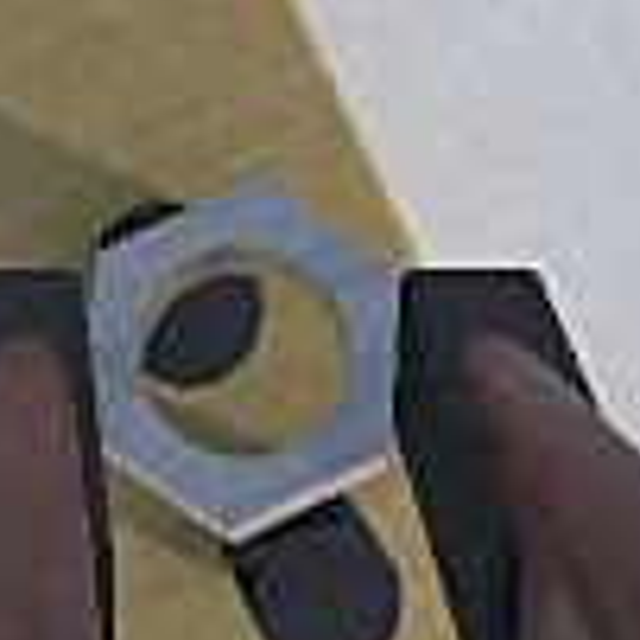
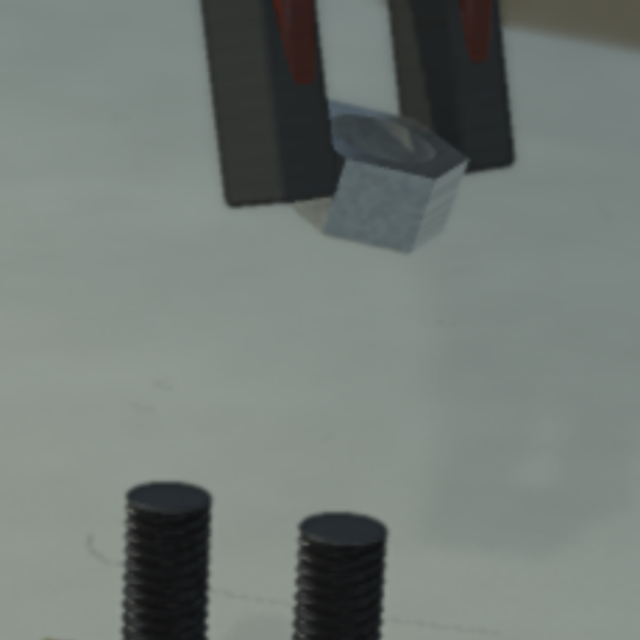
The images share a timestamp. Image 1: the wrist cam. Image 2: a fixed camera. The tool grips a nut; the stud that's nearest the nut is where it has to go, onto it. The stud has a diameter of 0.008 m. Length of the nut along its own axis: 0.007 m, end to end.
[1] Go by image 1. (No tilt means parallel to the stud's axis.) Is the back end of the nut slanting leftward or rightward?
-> It slants leftward.
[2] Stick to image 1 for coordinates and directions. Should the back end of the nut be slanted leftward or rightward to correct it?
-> It should be slanted rightward.
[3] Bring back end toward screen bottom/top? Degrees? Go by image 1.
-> Toward screen bottom, 16°
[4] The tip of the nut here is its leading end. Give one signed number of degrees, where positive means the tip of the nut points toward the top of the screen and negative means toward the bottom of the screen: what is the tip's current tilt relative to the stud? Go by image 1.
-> -16
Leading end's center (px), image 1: (242, 375)
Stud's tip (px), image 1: (189, 312)
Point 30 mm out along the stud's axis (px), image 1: (237, 385)
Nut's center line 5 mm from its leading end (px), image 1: (242, 357)
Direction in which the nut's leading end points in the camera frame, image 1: [0.08, 0.20, 0.98]
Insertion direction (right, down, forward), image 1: [0.00, -0.07, 1.00]
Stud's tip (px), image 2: (343, 525)
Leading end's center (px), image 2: (357, 214)
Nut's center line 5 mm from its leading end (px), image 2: (375, 158)
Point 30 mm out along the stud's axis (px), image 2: (362, 179)
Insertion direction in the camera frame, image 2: [-0.02, 0.92, 0.38]
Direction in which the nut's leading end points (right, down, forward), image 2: [-0.25, 0.82, 0.52]
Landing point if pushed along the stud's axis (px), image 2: (339, 527)
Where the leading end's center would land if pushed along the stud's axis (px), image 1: (198, 310)
